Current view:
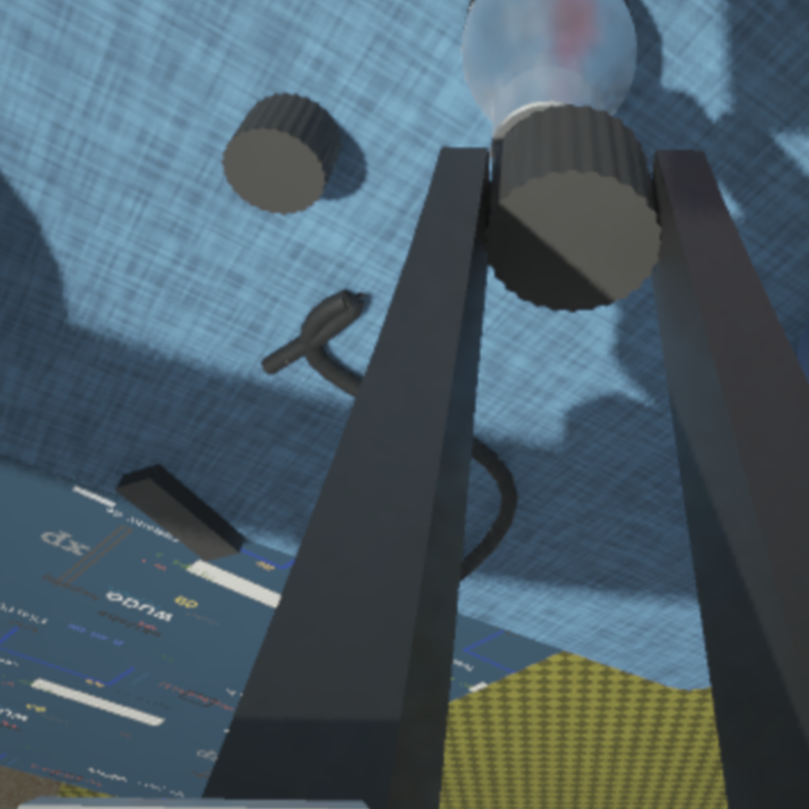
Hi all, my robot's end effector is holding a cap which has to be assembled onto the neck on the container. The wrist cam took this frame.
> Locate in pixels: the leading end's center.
(569, 174)

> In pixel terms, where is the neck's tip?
(549, 156)

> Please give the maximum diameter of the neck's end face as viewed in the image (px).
119 px

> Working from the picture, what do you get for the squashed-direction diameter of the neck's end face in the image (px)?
102 px

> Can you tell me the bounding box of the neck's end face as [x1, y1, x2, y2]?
[489, 102, 608, 205]

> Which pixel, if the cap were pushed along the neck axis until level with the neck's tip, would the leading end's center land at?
(568, 157)

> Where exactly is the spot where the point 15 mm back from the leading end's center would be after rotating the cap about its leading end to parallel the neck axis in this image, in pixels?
(571, 234)

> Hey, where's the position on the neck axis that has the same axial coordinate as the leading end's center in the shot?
(549, 174)

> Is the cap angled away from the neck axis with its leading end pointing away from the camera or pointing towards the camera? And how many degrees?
0 degrees
